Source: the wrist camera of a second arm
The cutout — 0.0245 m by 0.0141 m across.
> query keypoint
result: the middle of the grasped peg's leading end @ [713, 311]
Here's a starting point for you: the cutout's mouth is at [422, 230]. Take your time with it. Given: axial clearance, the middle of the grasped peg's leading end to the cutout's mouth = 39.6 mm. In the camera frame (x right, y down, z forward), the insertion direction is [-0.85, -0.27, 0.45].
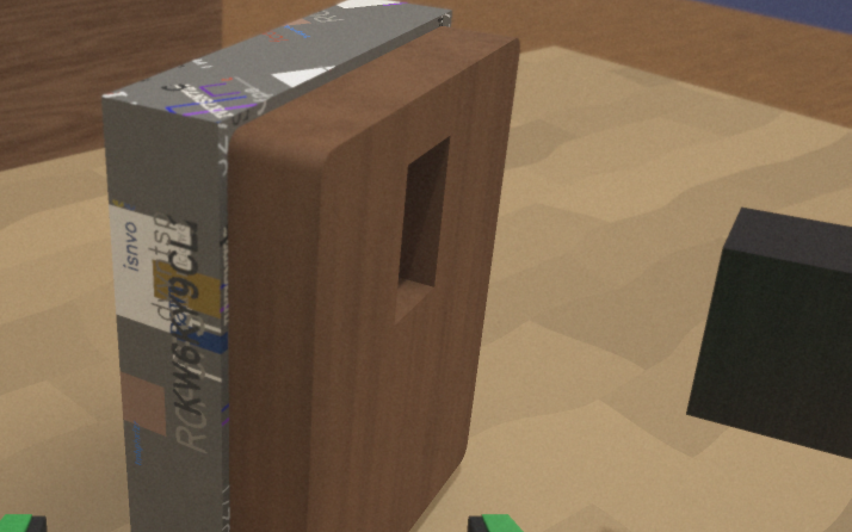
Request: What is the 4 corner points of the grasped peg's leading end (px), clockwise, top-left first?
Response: [741, 206], [705, 365], [685, 414], [722, 247]

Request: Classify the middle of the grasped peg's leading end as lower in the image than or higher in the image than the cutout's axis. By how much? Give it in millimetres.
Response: Lower, 0.7 mm

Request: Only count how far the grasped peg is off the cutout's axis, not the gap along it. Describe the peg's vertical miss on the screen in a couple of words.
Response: Too far down

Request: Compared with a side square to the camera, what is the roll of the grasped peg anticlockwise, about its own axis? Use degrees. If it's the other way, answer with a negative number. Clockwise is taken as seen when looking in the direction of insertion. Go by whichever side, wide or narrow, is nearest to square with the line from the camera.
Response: 27.2

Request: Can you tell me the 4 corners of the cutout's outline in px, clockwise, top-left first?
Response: [407, 165], [450, 135], [434, 287], [394, 325]

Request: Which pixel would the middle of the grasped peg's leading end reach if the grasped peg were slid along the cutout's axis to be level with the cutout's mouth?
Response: [433, 238]

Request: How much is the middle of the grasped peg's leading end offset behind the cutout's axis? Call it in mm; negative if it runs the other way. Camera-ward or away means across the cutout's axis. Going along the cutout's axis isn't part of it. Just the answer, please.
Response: 5.4

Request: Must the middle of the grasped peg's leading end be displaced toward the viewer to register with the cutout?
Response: Yes

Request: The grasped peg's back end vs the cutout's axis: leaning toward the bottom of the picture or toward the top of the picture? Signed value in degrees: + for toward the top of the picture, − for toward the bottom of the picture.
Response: 2.0

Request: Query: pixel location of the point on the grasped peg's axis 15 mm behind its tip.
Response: [840, 339]

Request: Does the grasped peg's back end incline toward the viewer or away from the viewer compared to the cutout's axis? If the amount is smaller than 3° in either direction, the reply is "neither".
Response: neither
